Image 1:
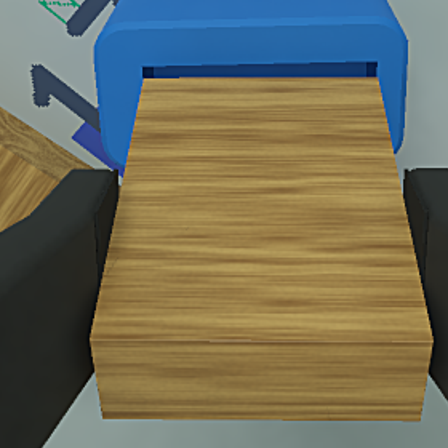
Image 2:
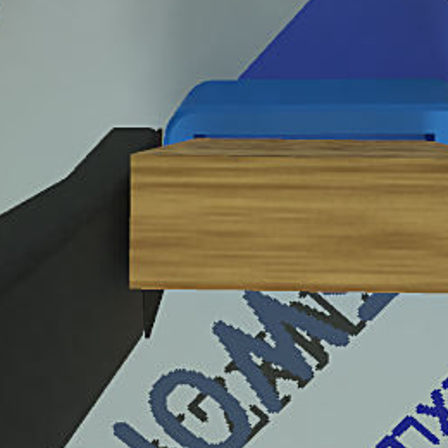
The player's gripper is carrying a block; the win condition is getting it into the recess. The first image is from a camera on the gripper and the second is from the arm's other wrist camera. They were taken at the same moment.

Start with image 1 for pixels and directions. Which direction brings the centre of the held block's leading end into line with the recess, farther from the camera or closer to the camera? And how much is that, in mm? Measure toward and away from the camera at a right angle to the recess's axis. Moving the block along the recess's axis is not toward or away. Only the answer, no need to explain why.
0 mm
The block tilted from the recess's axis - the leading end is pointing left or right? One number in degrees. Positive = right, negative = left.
0
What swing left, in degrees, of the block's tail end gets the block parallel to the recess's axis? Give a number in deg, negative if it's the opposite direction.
0
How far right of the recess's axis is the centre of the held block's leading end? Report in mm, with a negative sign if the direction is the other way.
0
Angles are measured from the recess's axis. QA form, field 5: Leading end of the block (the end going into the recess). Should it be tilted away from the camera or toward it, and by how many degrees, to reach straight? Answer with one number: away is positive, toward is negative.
12°
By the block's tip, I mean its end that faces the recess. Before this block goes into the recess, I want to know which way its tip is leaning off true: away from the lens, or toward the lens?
Toward the lens
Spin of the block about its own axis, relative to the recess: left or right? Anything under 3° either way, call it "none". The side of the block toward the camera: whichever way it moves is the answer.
none
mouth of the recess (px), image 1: [260, 106]
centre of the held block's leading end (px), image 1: [260, 113]
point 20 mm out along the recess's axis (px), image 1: [260, 146]
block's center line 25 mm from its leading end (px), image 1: [260, 193]
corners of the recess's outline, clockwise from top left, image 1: [141, 66], [377, 61], [374, 144], [148, 148]
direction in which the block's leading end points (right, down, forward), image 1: [0.02, -0.59, 0.81]
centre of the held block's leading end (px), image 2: [314, 182]
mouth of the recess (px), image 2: [314, 178]
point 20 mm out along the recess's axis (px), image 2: [314, 210]
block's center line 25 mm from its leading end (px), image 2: [314, 193]
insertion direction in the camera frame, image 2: [0.03, -0.22, 0.97]
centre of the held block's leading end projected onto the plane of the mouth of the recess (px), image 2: [314, 177]
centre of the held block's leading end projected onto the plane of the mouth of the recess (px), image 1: [260, 107]
